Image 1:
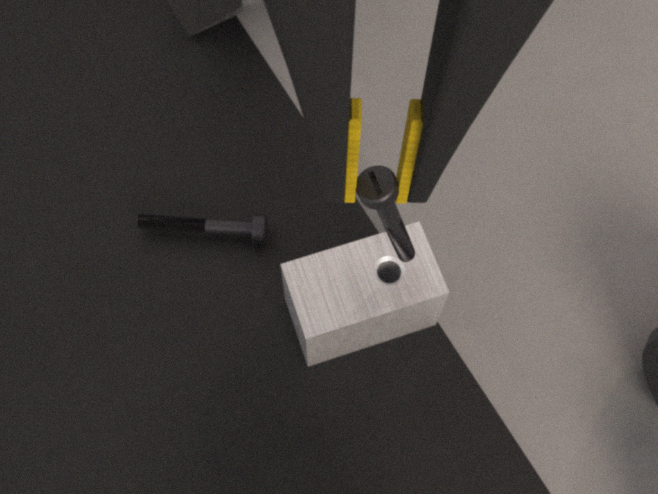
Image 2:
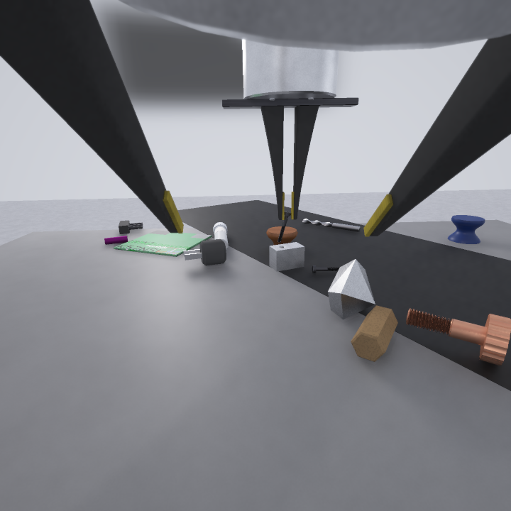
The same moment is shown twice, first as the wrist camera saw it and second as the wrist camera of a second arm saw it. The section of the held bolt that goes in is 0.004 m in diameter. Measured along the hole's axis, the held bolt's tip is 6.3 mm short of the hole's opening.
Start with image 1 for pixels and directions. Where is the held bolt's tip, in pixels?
(406, 254)
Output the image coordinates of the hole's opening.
(389, 270)
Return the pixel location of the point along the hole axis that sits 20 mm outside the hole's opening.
(397, 233)
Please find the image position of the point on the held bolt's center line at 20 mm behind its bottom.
(389, 214)
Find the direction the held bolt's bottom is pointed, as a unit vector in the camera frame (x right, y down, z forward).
[0.26, 0.39, 0.89]
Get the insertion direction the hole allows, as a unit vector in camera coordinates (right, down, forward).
[-0.01, 0.39, 0.92]
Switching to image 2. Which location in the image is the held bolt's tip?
(279, 241)
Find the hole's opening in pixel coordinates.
(282, 246)
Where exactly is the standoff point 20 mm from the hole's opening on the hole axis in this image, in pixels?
(282, 228)
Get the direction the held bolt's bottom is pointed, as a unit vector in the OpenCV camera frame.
[-0.25, 0.91, 0.32]
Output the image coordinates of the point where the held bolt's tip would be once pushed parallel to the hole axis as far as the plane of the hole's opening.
(279, 247)
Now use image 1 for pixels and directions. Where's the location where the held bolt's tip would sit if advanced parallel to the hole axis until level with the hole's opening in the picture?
(403, 265)
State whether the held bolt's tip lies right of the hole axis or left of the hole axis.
right
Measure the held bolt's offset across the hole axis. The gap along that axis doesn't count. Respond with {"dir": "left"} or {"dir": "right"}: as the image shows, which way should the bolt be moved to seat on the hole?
{"dir": "left"}
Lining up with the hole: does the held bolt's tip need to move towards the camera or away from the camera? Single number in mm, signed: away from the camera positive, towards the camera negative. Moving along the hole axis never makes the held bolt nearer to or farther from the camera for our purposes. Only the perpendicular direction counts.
-2.1
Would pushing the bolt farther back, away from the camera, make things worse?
Yes
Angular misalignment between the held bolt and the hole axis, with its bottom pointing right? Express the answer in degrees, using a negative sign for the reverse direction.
15
